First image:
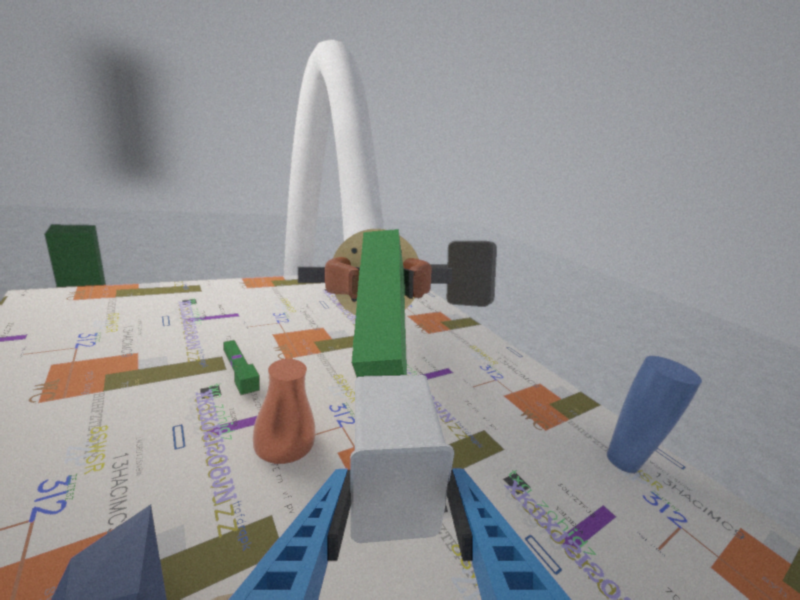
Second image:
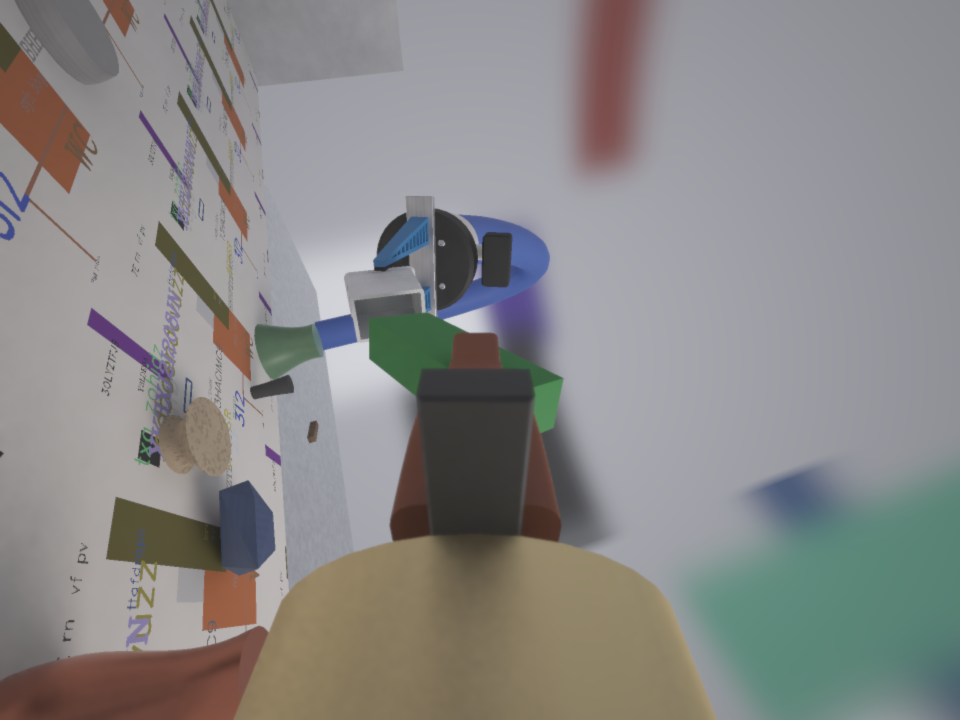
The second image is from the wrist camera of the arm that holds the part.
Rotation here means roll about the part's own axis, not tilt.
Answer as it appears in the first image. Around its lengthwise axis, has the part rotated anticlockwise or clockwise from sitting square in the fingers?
anticlockwise
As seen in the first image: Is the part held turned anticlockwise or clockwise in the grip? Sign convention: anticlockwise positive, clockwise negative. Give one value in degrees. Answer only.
11
